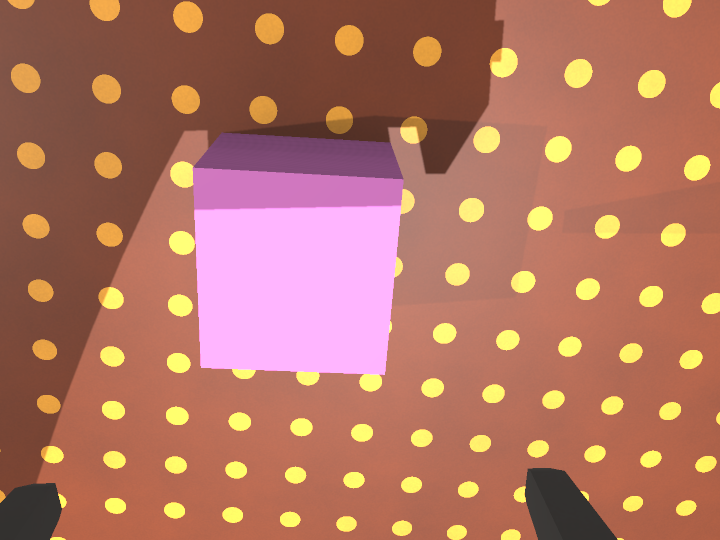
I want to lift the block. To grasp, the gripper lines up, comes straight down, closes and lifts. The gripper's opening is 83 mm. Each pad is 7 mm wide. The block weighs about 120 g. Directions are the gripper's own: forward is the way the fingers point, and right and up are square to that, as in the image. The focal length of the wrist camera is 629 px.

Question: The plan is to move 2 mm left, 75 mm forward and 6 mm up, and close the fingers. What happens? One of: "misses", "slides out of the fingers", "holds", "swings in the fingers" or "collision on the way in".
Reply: holds

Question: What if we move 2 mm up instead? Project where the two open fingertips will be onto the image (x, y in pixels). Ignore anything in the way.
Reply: (56, 487) and (527, 473)

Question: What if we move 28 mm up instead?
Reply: (23, 361) and (542, 347)

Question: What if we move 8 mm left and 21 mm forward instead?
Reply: (59, 424) and (460, 412)

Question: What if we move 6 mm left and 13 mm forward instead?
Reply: (52, 449) and (476, 436)
